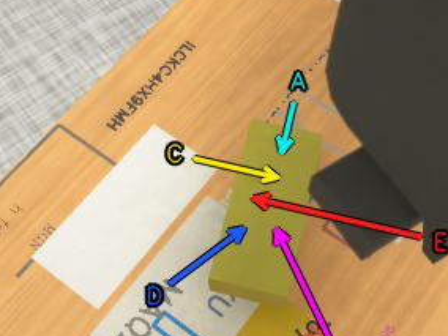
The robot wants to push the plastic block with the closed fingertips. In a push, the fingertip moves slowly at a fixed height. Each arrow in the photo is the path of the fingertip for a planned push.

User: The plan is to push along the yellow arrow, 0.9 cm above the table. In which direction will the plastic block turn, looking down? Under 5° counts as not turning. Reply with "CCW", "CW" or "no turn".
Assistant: CW

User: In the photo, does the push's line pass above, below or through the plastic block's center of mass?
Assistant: Above it

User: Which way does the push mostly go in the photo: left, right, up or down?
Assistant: right
